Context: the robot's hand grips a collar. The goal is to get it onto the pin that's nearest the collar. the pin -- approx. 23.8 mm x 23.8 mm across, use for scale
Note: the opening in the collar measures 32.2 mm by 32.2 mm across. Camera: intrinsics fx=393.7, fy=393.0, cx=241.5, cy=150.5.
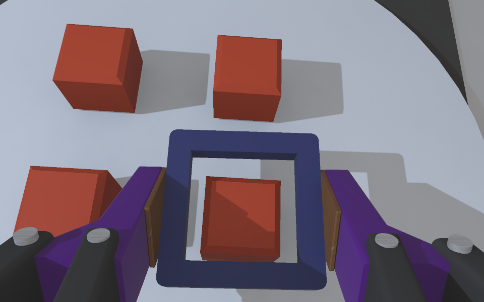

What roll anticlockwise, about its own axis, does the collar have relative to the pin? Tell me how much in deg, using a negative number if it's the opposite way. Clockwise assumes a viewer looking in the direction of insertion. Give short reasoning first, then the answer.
Across its lower end, its midline runs from [166, 206] to [318, 210]
Matched to the pin, that would run from [166, 205] to [318, 212]
So it's rolled about 1° anticlockwise
So: 1

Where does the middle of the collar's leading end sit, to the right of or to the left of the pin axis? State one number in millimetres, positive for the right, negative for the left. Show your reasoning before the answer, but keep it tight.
Lower end at [242, 208], pin at [242, 213]
Gap along the axis ≈ 0.8 mm
Pushed straight on, it lands at [242, 209]
Its miss has a component of 0.0 px to the left
Scale that way ≈ 3.29 px/mm
Offset = 0.0 / 3.29 = 0.0 mm
So: 0.0

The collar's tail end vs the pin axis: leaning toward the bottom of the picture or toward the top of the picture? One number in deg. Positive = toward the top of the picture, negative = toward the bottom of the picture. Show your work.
Lower end at [242, 208]
10 mm back along its center line: [243, 200]
If it were straight, that would be at [244, 200]
The difference has a component of 0.1 px toward the top of the picture
At about 3.51 px/mm, that's 0.1 / 3.51 = 0.0 mm
Its tail end leans asin(0.0 / 10) = 0° that way
So: 0

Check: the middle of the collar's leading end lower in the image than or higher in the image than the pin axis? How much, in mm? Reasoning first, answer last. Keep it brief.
Lower end at [242, 208], pin at [242, 213]
Gap along the axis ≈ 0.8 mm
Pushed straight on, it lands at [242, 209]
Its miss has a component of 4.4 px toward the top of the picture
Scale that way ≈ 3.25 px/mm
Offset = 4.4 / 3.25 = 1.4 mm
So: 1.4 mm higher
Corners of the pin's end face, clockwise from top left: [212, 180], [275, 184], [274, 248], [207, 245]
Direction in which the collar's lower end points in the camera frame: [-0.03, 0.37, 0.93]
